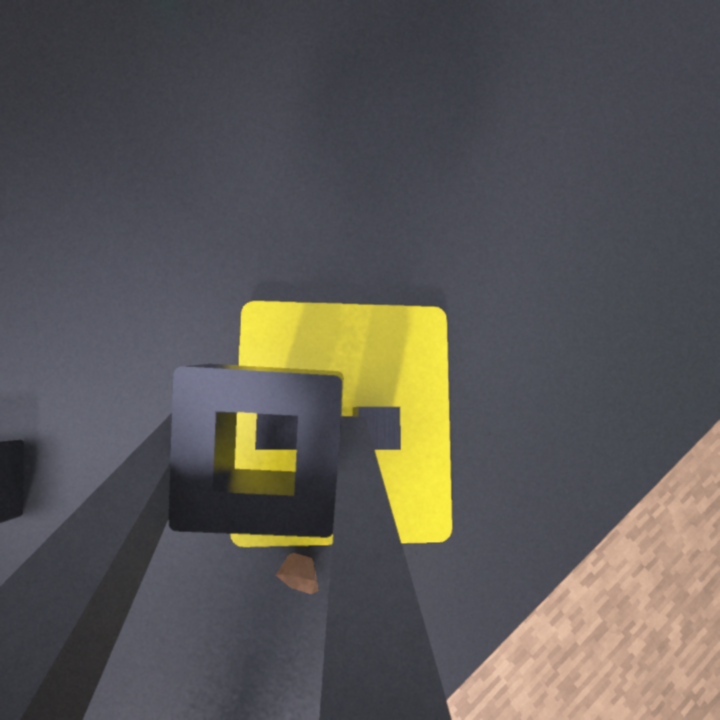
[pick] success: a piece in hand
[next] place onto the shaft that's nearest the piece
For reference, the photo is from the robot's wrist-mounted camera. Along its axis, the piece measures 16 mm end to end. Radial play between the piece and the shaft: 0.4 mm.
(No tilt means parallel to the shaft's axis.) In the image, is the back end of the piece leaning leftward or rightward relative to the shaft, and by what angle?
Leftward, 3°

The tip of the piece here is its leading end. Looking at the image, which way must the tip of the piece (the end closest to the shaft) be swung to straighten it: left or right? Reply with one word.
left

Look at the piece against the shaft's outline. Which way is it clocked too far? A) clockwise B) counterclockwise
A

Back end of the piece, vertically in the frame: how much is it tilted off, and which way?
10°, down

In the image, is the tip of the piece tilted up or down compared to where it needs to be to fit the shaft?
up

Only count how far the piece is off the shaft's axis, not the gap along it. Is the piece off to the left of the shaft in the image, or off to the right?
It's off to the right.

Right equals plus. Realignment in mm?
-4.8 mm

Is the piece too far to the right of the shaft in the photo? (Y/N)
Y
